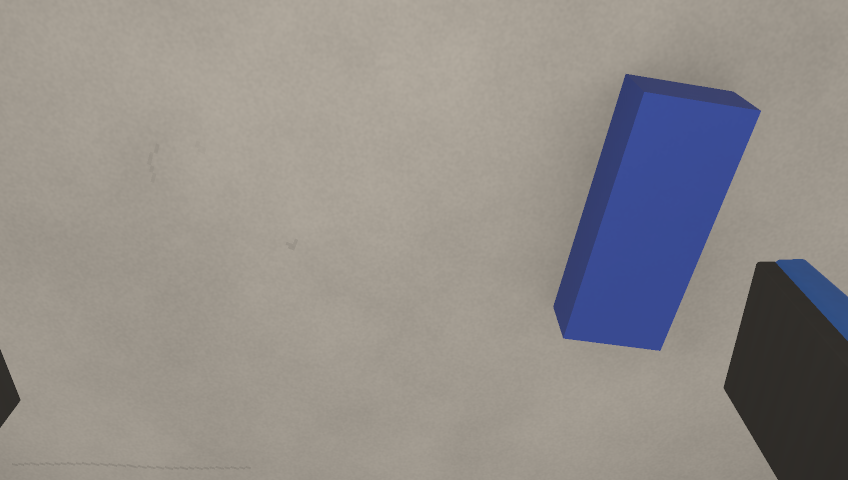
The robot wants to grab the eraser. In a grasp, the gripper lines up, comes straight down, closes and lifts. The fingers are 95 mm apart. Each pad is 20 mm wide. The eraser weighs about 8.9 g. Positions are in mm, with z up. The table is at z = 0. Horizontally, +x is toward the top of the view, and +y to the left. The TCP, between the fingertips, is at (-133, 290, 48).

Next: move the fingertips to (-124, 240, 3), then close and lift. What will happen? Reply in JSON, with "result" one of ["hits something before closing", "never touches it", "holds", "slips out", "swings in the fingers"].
{"result": "holds"}
